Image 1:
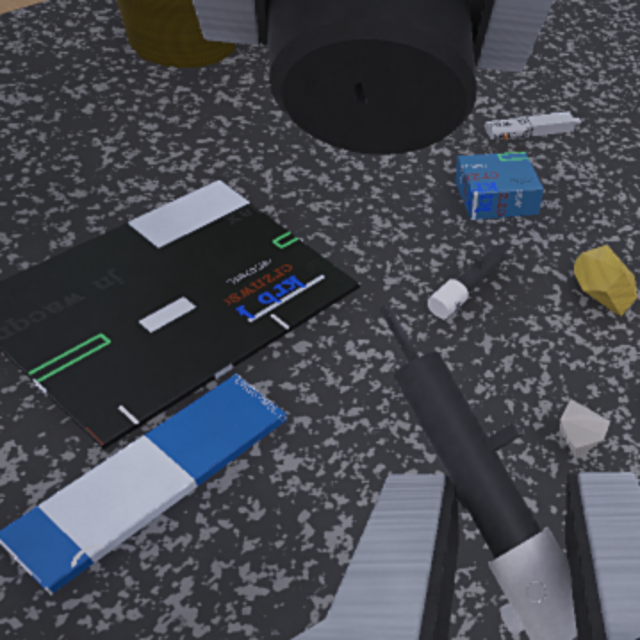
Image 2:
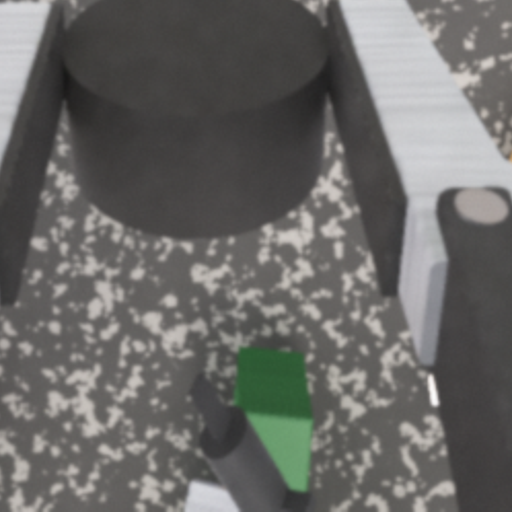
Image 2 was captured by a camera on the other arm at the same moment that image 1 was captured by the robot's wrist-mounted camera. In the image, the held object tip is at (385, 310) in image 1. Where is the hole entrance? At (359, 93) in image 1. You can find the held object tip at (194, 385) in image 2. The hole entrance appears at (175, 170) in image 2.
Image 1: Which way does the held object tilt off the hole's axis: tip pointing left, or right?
left
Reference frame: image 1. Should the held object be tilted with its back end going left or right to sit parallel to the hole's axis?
left
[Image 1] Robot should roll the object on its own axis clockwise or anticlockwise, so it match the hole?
clockwise
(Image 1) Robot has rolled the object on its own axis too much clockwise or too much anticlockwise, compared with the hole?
anticlockwise
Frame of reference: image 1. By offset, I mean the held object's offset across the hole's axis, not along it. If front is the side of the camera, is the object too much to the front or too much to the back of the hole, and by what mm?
Too much to the front, 1.7 mm.
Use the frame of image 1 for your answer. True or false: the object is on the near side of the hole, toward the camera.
True
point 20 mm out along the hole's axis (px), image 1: (364, 194)
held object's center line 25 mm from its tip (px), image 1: (458, 438)
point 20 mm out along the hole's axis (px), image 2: (177, 274)
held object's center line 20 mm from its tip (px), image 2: (244, 466)
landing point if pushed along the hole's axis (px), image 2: (191, 178)
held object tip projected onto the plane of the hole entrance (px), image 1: (373, 88)
